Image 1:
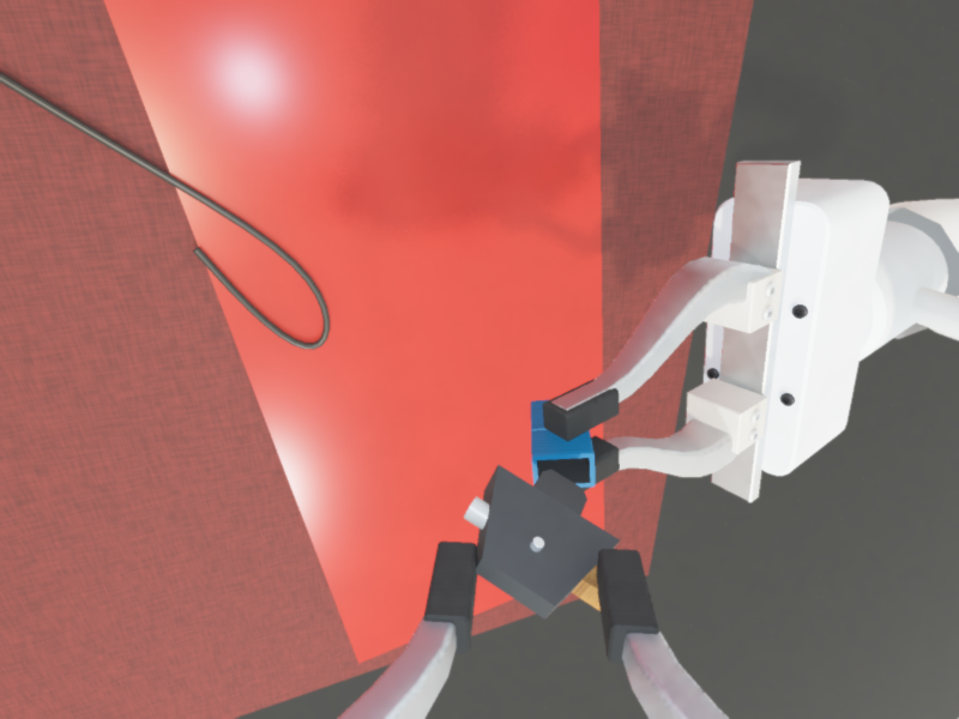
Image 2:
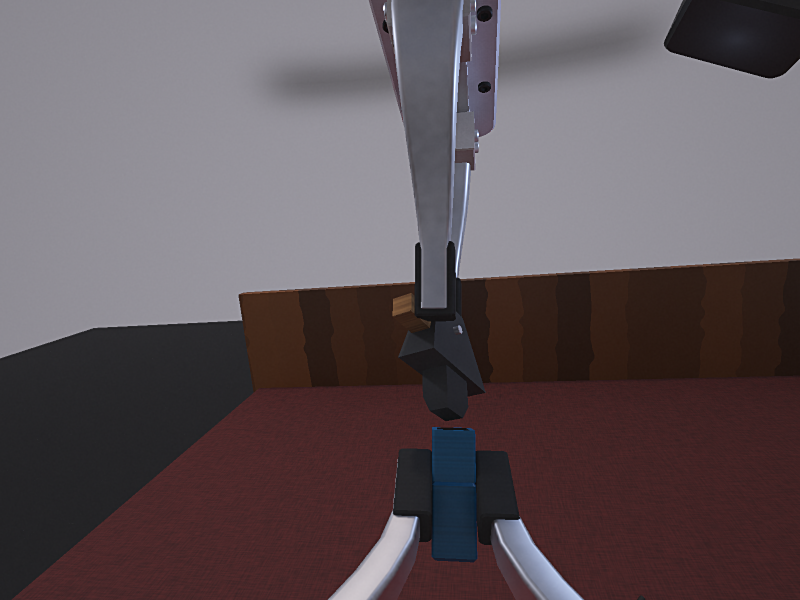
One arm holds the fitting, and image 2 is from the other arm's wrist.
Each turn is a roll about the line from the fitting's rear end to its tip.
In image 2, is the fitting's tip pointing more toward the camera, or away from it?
Toward

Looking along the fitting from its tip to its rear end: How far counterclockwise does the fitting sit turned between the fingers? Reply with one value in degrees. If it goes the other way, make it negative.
22

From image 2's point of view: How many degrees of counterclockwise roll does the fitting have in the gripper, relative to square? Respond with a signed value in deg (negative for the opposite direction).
22

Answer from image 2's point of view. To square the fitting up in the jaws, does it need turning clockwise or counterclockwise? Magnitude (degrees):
22° clockwise
